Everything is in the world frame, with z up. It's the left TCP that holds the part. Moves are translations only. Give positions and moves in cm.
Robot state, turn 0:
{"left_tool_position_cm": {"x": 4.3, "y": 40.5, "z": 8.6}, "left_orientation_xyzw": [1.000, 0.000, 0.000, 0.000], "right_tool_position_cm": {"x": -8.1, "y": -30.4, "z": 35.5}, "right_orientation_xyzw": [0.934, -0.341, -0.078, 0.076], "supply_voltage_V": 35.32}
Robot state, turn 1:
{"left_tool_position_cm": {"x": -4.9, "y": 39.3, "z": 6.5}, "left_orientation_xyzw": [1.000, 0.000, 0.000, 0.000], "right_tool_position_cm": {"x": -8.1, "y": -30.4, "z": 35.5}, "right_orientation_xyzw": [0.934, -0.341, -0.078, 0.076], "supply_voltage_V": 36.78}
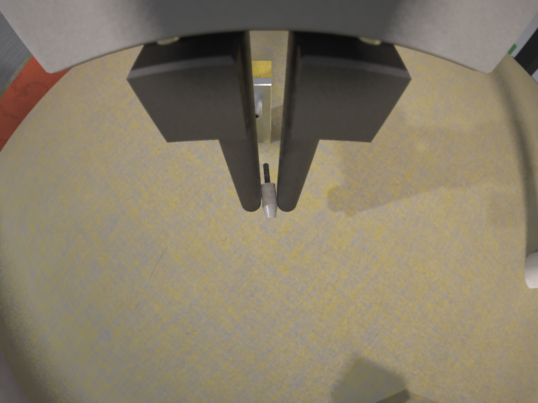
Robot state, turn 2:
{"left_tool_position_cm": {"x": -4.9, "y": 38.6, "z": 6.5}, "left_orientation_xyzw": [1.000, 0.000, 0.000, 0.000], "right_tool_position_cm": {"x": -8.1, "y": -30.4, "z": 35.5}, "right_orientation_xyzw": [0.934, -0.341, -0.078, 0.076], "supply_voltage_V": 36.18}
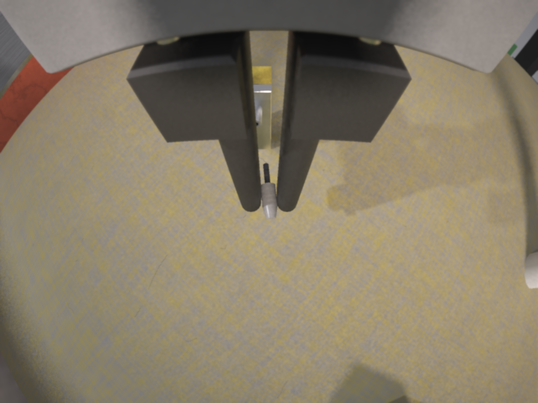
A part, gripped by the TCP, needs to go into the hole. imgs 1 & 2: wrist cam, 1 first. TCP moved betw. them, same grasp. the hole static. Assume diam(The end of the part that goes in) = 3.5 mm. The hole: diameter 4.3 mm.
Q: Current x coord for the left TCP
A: -4.9 cm

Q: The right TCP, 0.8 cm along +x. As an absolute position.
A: {"x": -7.3, "y": -30.4, "z": 35.5}

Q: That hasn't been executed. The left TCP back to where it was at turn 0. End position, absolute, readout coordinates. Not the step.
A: {"x": 4.3, "y": 40.5, "z": 8.6}
